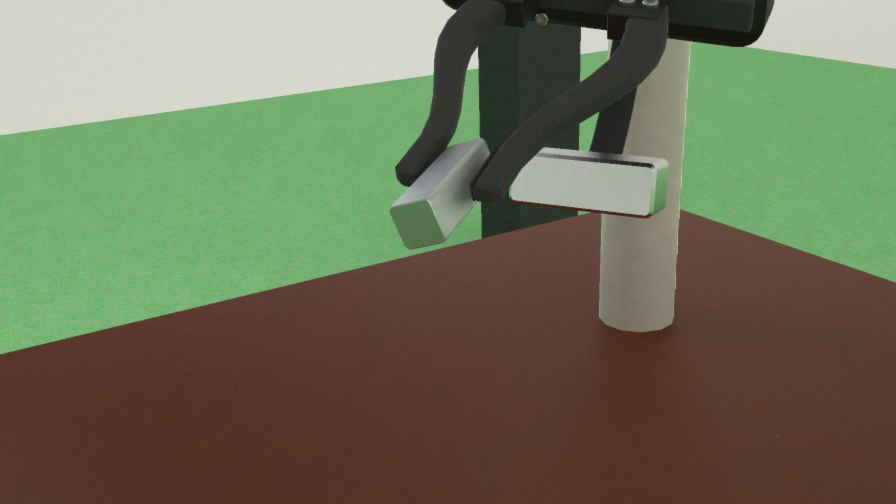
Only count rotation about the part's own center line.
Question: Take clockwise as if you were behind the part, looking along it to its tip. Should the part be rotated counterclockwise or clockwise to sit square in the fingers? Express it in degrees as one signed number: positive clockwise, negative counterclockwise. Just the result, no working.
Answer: -23

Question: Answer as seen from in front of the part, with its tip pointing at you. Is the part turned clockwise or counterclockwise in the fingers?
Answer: counterclockwise

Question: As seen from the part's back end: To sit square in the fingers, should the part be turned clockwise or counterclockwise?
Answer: counterclockwise

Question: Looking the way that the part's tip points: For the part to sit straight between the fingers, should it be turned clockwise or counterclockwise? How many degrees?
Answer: 23 deg counterclockwise

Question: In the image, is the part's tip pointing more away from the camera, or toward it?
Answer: toward
